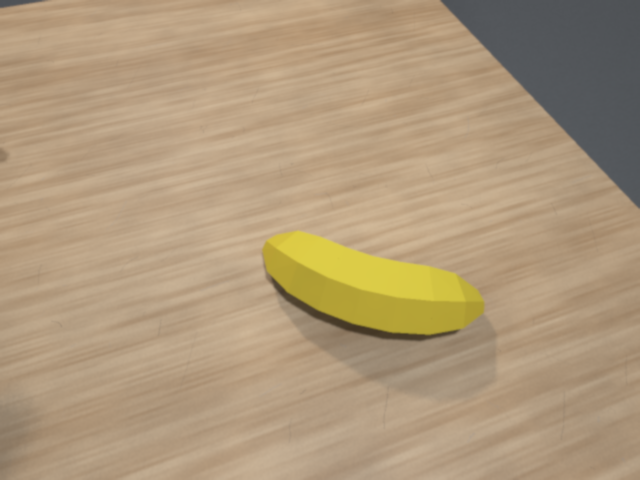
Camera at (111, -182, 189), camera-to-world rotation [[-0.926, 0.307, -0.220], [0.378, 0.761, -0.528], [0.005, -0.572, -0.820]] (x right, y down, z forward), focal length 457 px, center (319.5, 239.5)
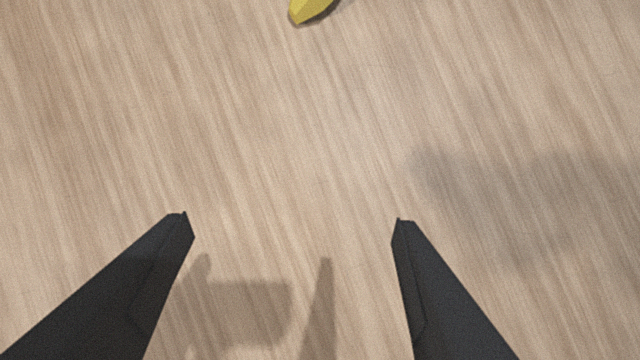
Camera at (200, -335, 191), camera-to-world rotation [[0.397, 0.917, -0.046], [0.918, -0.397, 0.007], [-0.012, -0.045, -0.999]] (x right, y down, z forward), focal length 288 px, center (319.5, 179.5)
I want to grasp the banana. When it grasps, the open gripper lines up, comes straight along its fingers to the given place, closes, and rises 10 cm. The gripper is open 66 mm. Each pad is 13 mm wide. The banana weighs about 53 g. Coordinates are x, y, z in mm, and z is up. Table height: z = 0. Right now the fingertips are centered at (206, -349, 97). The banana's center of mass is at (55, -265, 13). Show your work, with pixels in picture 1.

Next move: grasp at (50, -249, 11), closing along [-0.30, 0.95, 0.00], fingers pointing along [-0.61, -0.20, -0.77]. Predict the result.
Open fingertips: (340, 264) and (450, 373)
Their height above the table: 11 mm
Way in: a finger hits the banana at (298, 262).
Answer: A finger hits the banana on the way in.
